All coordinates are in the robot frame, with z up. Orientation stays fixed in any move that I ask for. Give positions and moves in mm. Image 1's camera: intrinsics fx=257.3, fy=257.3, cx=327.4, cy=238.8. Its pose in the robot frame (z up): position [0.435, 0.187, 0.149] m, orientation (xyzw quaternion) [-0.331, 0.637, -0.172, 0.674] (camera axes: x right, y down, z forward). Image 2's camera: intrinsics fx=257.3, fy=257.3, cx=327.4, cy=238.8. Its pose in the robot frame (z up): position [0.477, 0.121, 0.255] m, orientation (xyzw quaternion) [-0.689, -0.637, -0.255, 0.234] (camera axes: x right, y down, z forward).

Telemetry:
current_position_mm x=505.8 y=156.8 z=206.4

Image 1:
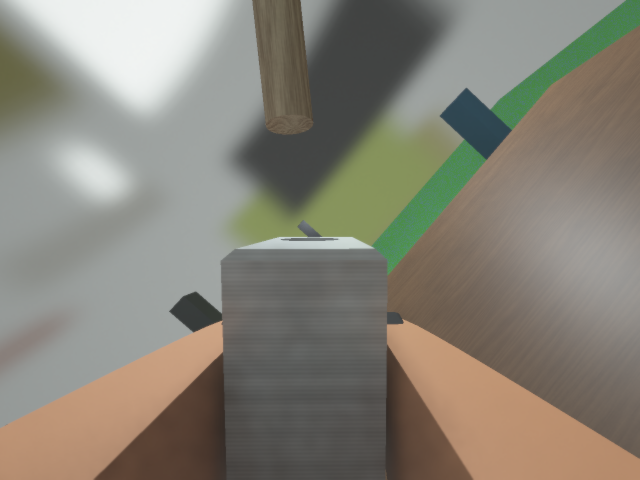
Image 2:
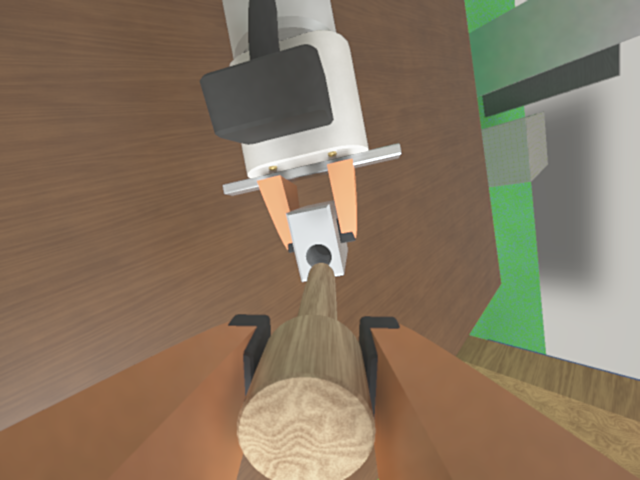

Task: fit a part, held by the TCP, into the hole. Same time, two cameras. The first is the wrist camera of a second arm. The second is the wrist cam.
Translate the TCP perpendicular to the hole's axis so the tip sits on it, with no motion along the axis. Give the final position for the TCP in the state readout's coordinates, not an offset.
x=504.6 y=153.3 z=202.8
